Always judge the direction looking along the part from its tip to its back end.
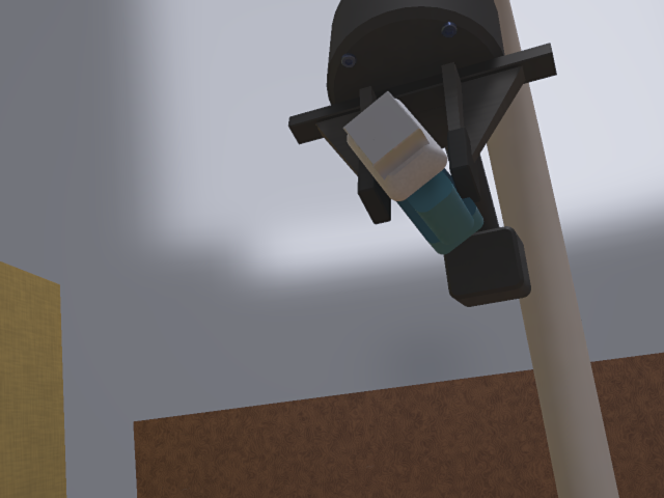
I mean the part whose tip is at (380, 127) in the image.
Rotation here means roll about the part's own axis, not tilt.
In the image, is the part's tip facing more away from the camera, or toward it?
Toward
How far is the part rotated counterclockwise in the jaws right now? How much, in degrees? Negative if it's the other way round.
+28
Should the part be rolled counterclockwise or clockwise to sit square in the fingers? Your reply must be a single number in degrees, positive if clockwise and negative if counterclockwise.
+28
